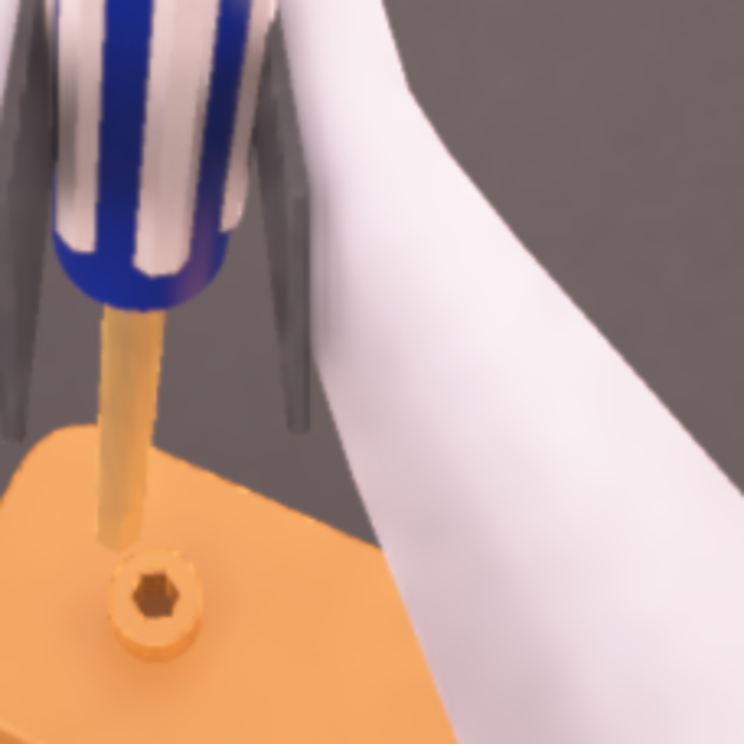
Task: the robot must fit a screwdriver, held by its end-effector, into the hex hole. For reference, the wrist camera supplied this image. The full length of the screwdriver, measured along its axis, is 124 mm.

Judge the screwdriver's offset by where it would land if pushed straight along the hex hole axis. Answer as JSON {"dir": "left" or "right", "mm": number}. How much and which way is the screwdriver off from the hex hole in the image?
{"dir": "left", "mm": 4}
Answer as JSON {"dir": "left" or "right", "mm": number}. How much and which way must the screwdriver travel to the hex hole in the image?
{"dir": "right", "mm": 4}
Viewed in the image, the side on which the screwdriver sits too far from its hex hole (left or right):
Left
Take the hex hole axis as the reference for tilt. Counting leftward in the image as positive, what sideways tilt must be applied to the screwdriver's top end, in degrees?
3.6°
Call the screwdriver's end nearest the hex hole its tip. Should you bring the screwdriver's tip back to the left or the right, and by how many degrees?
The right, 3.6°
